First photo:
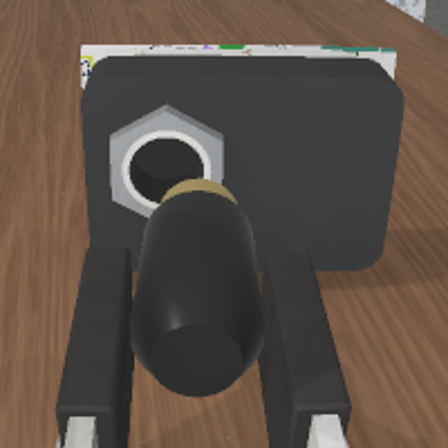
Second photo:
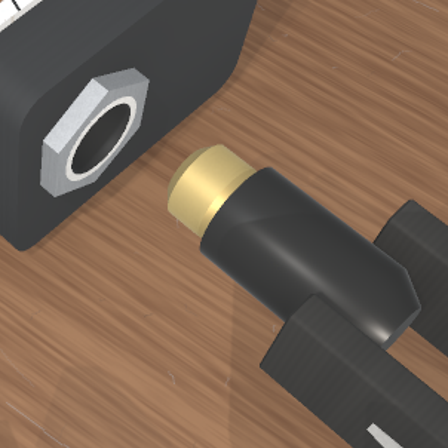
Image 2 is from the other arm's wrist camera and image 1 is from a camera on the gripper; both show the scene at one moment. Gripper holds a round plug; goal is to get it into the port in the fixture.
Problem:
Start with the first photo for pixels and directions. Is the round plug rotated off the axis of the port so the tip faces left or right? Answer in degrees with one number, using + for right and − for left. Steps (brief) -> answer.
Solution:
Tip at x=198, y=210
50 mm back along its center line: x=196, y=345
If it were straight, that would be at x=206, y=361
The difference has a component of 9.3 px left
At about 6.18 px/mm, that's 9.3 / 6.18 = 1.5 mm
Its rear end leans asin(1.5 / 50) = 2° that way, so its tip points right
So: +2

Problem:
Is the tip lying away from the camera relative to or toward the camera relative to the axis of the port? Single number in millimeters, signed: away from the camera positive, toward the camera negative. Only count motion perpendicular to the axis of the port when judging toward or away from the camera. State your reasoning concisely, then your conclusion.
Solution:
The first photo: tip at x=198, y=210, port at x=166, y=171
The second photo: tip at x=187, y=172, port at x=101, y=139
Let g be the gap along the axis, d the offset away from the first photo's camera, and s the offset to the right in the first photo
s ≈ 7.4 mm
In the first photo it looks 8.3 mm out along the axis: 0.45 g + 0.89 d - 0.04 s = 8.3
In the second photo it looks 18.8 mm out along the axis: 0.93 g + 0.31 d + 0.19 s = 18.8
Solving: g = 18.6 mm, d = 0.2 mm
So: +0.2

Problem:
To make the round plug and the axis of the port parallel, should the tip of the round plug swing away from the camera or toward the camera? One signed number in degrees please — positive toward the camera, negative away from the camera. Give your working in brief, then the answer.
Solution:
Tip at x=198, y=210
50 mm back along its center line: x=196, y=345
If it were straight, that would be at x=206, y=361
The difference has a component of 14.9 px toward the camera
At about 4.62 px/mm, that's 14.9 / 4.62 = 3.2 mm
Its rear end leans asin(3.2 / 50) = 4° that way, so its tip points away from the camera
So: +4
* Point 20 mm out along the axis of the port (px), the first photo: x=165, y=212
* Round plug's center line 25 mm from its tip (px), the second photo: x=277, y=244
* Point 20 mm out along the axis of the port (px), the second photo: x=169, y=196
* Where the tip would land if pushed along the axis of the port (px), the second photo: x=124, y=121
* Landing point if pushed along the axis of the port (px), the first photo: x=196, y=172

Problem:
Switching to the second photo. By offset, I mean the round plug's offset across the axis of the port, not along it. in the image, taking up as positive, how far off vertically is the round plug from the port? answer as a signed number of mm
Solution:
+6.1 mm
